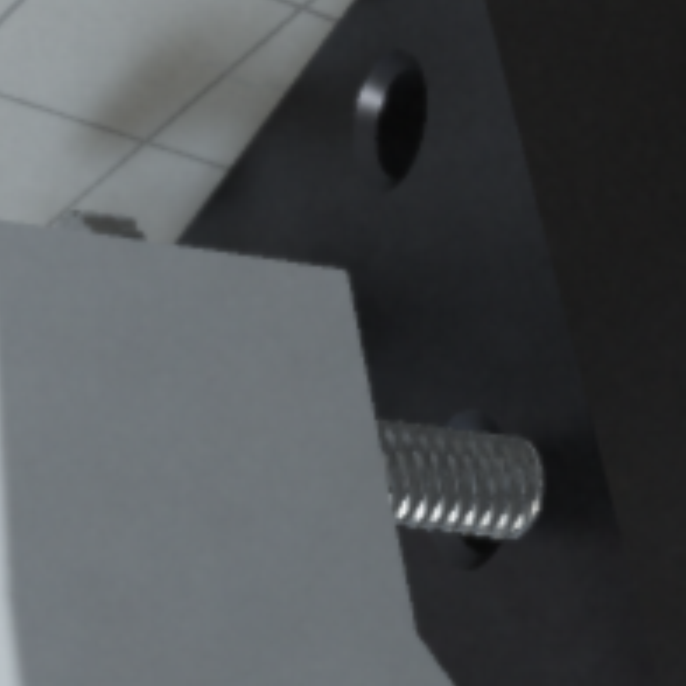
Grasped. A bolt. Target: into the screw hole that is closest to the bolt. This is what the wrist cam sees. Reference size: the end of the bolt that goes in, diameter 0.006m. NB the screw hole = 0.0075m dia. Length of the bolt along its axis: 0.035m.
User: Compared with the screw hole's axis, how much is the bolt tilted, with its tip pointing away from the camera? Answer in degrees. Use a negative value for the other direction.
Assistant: -2

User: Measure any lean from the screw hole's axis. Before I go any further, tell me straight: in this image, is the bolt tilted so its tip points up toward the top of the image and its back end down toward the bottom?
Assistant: No

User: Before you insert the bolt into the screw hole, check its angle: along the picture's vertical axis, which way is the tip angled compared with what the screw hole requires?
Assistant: Down

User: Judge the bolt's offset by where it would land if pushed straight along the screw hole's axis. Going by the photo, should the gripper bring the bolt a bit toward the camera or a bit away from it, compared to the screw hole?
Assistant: A bit away from the camera, 5.7 mm.

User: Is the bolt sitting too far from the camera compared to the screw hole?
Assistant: No
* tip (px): [518, 488]
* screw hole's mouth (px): [467, 489]
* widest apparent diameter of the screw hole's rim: 125 px
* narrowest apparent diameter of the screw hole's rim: 69 px
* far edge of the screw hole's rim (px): [434, 487]
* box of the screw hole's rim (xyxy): [434, 427, 503, 552]
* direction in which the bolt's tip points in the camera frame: [0.97, 0.12, 0.22]
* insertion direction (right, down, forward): [0.96, 0.08, 0.26]
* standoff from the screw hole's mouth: 0.3 mm
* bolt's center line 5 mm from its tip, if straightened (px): [440, 482]
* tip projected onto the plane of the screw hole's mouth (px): [522, 488]
